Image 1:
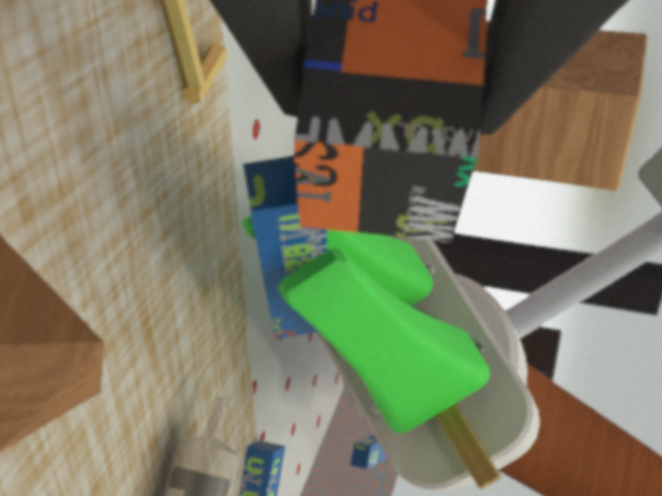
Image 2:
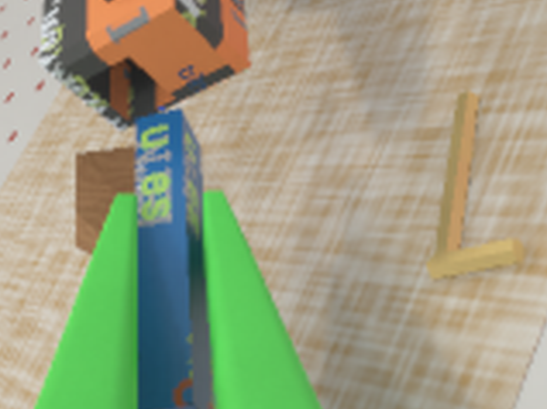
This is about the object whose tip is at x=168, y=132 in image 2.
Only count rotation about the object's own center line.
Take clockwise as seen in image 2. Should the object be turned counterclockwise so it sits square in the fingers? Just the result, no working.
no
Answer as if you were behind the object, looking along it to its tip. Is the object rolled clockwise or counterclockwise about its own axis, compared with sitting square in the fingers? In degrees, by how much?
counterclockwise, 18°
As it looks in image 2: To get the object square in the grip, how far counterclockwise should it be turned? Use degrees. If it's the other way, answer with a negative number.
-18
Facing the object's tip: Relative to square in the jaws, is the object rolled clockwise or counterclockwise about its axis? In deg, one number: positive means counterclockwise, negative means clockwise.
-18
